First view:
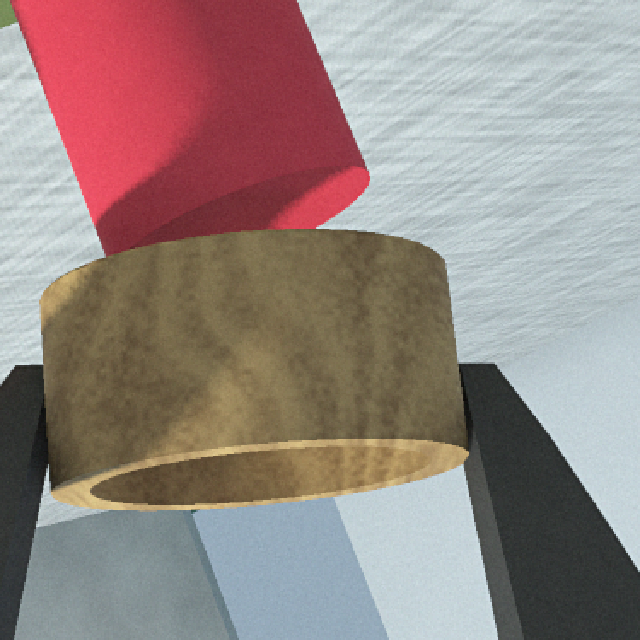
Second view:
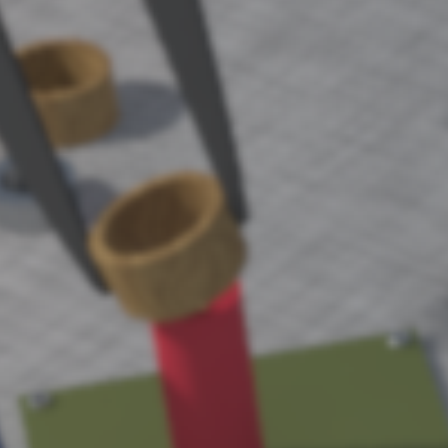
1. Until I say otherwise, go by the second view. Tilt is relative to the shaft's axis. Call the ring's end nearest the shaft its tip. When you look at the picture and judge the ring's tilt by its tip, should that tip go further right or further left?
The tip should go further left.
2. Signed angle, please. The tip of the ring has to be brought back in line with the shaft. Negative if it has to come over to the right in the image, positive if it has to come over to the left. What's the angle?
16.0°
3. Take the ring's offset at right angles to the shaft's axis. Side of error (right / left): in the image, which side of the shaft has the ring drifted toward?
Left
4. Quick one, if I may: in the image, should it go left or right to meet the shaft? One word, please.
right
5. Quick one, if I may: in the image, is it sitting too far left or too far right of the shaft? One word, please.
left
